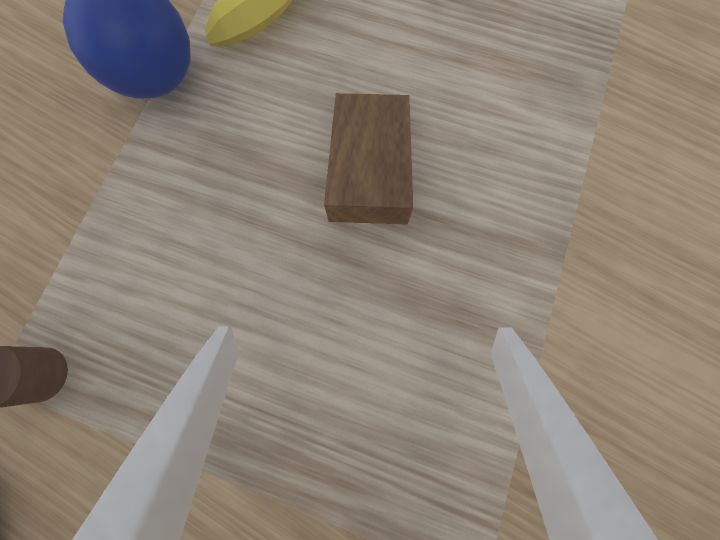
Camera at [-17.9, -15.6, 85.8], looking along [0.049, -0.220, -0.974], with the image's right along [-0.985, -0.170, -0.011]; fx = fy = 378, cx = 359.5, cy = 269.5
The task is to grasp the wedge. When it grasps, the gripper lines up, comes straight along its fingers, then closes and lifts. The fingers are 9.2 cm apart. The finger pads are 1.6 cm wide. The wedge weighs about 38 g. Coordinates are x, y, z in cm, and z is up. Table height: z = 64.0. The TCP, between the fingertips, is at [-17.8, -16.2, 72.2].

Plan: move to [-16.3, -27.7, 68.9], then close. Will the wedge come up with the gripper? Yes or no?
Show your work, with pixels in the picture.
Open fingertips: [281, 111] and [462, 111]
Their height above the table: 4.9 cm
Way in: clear.
Between the pads: nothing. They close 2.8 cm to the side of it.
Answer: No
